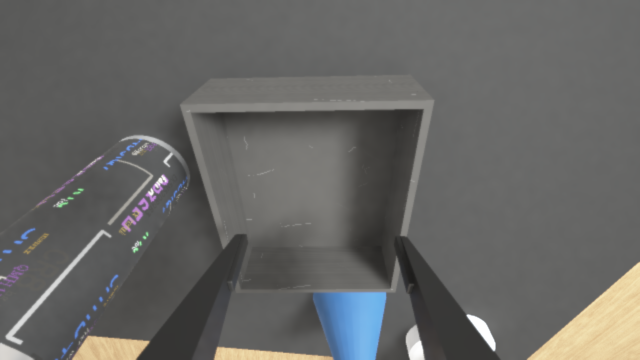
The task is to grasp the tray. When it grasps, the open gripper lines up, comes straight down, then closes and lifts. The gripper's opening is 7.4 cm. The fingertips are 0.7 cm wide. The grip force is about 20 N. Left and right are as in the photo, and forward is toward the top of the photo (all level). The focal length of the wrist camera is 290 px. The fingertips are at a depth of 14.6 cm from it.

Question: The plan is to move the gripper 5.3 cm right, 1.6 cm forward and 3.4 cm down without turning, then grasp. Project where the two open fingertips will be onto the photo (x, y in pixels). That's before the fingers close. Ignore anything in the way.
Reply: (349, 175) and (479, 176)

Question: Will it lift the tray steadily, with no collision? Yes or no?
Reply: Yes

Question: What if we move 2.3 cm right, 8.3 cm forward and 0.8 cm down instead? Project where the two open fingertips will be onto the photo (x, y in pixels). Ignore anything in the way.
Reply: (281, 61) and (484, 63)

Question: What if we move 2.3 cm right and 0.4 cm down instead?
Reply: (293, 232) and (437, 234)
